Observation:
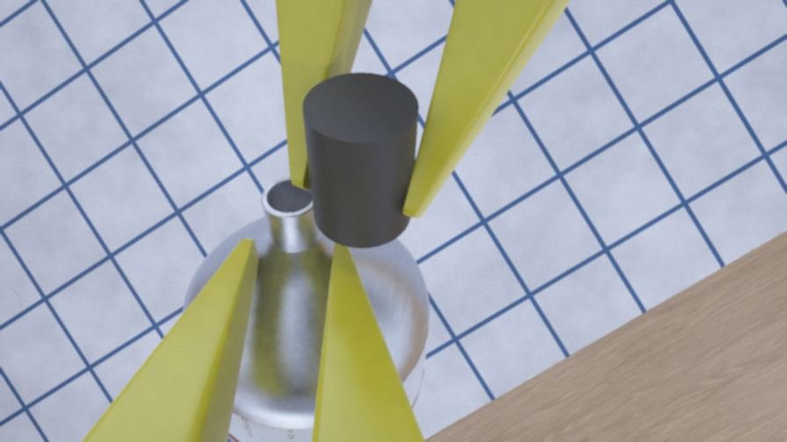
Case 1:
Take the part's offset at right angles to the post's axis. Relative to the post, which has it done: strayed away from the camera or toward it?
toward
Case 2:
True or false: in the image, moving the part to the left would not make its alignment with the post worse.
True
